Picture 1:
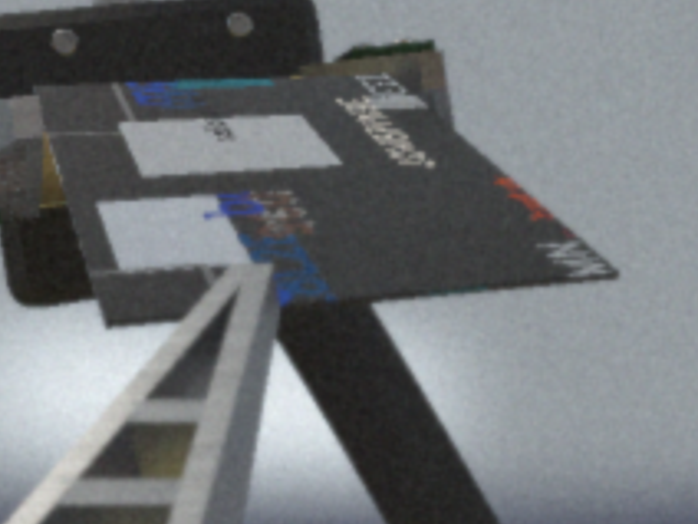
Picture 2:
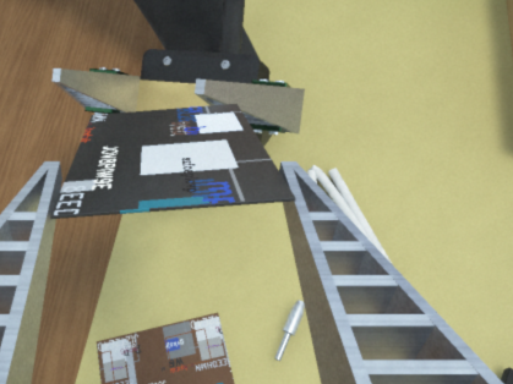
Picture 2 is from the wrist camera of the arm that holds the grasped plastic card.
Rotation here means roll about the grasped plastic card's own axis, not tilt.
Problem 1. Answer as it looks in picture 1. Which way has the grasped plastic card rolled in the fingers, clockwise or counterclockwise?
Clockwise
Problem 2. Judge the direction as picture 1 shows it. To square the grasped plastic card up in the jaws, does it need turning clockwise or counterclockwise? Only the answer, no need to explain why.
Counterclockwise
